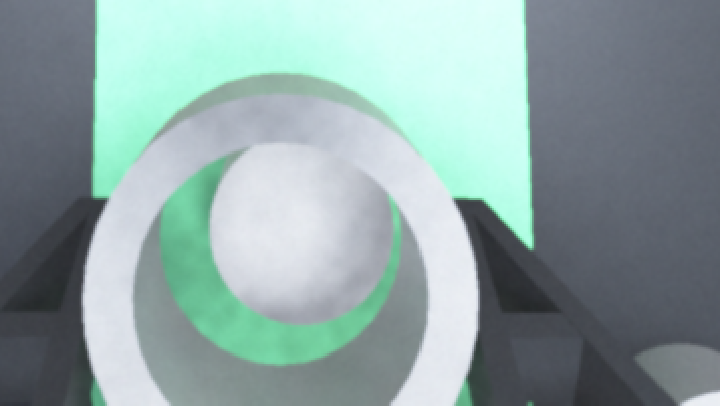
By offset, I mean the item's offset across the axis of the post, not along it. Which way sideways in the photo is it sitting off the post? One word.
left
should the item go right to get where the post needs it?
yes
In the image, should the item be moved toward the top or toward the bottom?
Bottom
